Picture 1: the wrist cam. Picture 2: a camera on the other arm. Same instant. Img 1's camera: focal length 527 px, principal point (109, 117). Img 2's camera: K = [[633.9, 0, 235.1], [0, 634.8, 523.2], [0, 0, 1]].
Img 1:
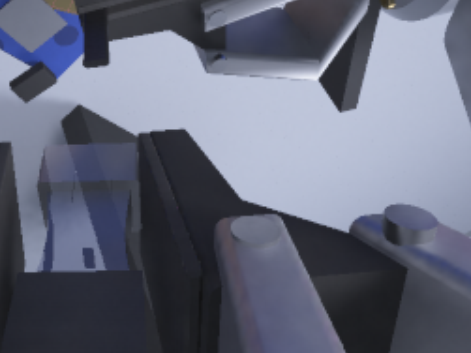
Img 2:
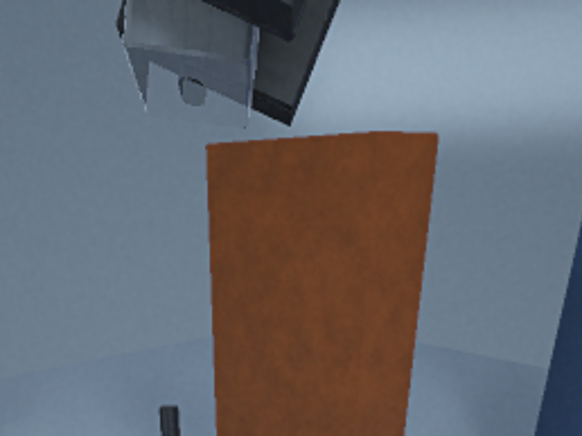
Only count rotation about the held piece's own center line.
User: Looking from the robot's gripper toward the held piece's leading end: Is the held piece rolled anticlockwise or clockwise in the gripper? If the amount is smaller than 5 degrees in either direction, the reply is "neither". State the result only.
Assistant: neither
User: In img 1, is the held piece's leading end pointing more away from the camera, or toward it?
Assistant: Away
